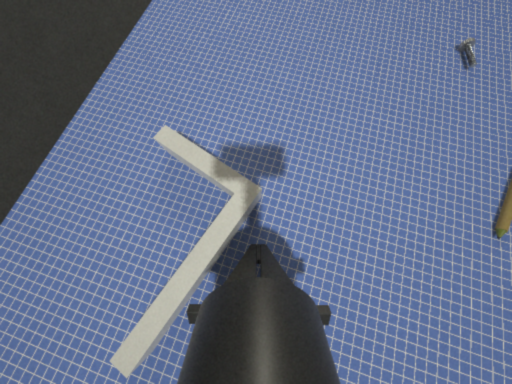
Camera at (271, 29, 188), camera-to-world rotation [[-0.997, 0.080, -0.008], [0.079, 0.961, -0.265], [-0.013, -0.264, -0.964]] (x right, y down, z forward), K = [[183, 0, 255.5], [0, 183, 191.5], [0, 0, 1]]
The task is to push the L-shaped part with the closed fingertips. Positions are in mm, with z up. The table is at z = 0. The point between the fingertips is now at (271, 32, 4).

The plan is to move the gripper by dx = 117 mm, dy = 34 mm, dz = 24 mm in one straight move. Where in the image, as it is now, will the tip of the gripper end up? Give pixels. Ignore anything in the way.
(113, 303)

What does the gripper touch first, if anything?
The L-shaped part

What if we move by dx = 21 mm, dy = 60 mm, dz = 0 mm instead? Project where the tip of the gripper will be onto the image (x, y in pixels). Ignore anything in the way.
(240, 319)
